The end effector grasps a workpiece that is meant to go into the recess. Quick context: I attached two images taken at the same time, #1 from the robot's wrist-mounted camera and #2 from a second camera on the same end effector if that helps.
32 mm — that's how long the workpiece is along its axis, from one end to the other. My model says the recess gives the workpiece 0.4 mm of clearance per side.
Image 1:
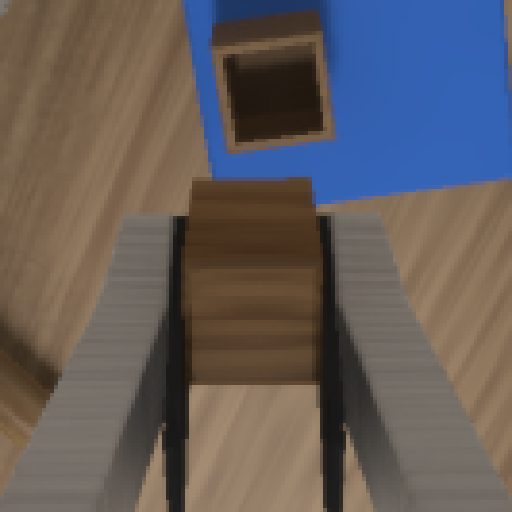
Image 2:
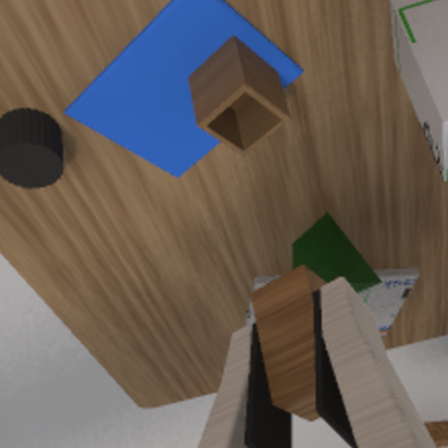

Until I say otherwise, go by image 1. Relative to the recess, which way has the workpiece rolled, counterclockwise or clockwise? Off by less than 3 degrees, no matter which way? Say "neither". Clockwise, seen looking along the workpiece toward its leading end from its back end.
clockwise

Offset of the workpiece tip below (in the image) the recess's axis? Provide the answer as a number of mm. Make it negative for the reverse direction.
3

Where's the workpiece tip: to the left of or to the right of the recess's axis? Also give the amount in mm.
left, 4 mm

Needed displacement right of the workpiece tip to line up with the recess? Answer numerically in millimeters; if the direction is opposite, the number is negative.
4

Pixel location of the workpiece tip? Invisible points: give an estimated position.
(252, 231)

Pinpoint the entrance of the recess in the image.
(274, 94)

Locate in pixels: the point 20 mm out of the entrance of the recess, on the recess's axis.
(276, 123)

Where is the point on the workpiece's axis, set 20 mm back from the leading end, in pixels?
(252, 287)

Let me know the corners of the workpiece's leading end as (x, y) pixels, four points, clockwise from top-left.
(200, 183), (303, 182), (302, 278), (202, 279)

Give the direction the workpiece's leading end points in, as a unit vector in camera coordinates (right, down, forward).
[0.00, -0.36, 0.93]

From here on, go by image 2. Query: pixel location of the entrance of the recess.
(244, 123)

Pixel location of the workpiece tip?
(292, 288)

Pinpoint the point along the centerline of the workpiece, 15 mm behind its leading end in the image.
(305, 340)

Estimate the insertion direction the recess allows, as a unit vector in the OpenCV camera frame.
[-0.20, -0.85, 0.49]

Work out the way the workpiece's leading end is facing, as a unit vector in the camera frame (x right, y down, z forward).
[-0.20, -0.85, 0.49]

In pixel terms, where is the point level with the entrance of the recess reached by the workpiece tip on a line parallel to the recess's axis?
(249, 109)

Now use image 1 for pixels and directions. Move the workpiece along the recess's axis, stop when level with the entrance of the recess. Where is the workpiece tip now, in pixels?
(251, 111)
